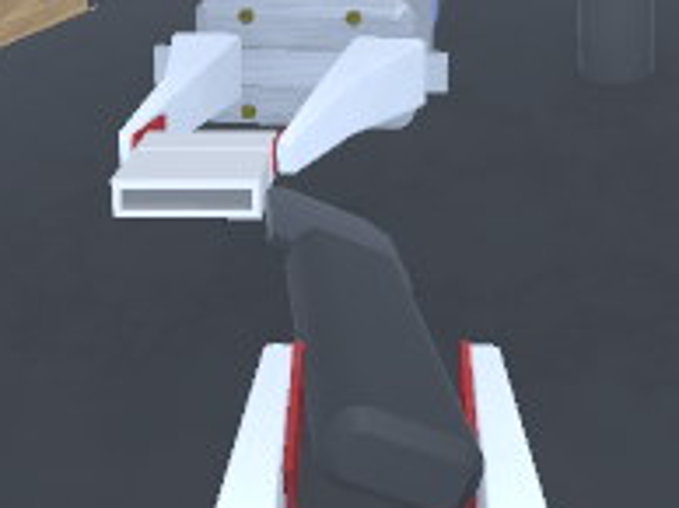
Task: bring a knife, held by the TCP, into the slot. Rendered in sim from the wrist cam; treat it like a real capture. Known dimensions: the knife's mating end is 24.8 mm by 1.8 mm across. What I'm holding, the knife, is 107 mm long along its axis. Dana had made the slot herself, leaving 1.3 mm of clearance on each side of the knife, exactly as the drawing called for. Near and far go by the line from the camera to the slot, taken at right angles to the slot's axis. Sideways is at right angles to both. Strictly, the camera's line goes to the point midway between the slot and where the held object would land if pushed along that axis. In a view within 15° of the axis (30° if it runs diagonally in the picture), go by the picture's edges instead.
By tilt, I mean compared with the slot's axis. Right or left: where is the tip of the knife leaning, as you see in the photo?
left
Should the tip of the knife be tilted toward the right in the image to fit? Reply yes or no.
yes
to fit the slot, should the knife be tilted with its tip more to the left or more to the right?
right
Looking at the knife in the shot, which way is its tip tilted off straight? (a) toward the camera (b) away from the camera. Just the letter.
b
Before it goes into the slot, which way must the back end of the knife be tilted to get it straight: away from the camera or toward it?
The back end must be tilted 5° away from the camera.
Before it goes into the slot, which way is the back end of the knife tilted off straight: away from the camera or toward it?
The back end is tilted 5° toward the camera.
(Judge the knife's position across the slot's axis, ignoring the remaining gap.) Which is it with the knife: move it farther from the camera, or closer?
Move it farther from the camera, 13 mm.
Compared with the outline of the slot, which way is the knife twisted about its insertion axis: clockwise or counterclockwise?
It's twisted clockwise.
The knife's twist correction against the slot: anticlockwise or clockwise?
The twist correction is anticlockwise.
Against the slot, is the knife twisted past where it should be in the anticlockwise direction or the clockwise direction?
clockwise
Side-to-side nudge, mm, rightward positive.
-26 mm
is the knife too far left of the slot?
no
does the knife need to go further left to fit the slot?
yes
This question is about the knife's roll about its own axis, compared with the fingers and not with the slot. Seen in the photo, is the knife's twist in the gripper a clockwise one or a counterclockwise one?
It's a clockwise twist.
